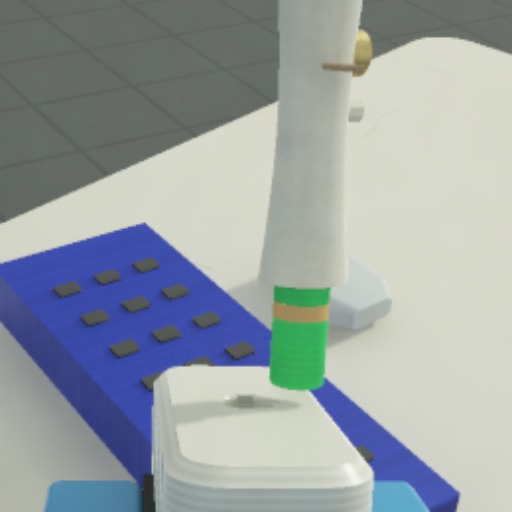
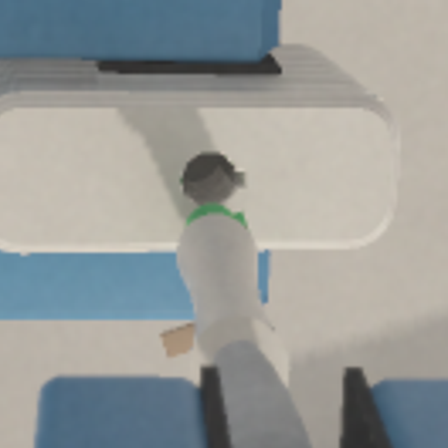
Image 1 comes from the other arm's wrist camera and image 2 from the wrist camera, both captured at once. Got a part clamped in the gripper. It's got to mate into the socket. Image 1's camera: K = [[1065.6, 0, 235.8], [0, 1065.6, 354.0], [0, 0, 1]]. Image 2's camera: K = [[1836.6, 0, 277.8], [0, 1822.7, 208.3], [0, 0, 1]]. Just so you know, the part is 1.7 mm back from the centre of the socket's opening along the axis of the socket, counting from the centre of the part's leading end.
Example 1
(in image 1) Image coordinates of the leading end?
[296, 382]

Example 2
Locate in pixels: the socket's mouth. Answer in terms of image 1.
[248, 401]

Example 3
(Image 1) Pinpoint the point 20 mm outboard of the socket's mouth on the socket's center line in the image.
[257, 150]

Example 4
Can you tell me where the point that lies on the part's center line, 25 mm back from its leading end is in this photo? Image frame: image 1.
[316, 63]

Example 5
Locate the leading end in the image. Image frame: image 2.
[211, 228]

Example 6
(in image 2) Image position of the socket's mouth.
[209, 179]

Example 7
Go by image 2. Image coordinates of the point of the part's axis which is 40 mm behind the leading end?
[246, 399]

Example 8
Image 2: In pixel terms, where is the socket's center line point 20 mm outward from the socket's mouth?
[253, 245]

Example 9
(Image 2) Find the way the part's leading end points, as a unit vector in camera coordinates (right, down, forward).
[-0.09, -0.26, 0.96]

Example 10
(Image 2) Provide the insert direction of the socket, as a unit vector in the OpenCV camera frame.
[-0.20, -0.26, 0.95]

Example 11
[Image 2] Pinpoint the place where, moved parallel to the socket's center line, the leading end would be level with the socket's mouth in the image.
[208, 223]

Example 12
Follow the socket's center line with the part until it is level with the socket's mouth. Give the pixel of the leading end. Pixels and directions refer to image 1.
[295, 402]

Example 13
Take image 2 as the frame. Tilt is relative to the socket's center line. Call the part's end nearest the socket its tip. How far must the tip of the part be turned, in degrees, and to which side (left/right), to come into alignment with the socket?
6 degrees, left

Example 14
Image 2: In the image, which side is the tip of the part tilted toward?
Right

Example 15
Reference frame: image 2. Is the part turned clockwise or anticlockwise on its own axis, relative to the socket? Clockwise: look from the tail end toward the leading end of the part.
anticlockwise

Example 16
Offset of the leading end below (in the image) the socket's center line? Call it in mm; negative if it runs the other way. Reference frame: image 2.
4

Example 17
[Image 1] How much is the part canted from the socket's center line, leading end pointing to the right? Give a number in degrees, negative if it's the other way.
-1

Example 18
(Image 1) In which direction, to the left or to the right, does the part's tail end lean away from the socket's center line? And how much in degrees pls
right, 1°

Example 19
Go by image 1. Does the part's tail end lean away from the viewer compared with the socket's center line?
no

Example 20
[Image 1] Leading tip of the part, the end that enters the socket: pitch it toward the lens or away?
Toward the lens
